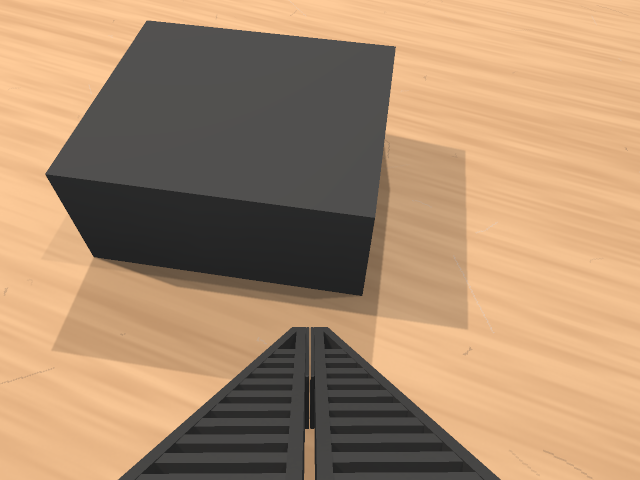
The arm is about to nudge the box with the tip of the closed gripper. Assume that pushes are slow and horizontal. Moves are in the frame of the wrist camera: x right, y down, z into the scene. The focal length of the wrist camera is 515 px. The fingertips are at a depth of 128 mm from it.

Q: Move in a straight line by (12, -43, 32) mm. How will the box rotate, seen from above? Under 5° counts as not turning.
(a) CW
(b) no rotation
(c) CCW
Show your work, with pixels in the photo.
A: The push goes from (309, 349) to (349, 190).
In the photo, it goes mostly up.
The center of mass is at (247, 149). Projected to the push's height, it's at (249, 159).
The push's line passes right of the center of mass.
Pushing up, right of the center of mass, turns it counterclockwise.
Answer: c

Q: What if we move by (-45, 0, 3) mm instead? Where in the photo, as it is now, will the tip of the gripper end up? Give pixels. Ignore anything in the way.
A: (134, 347)
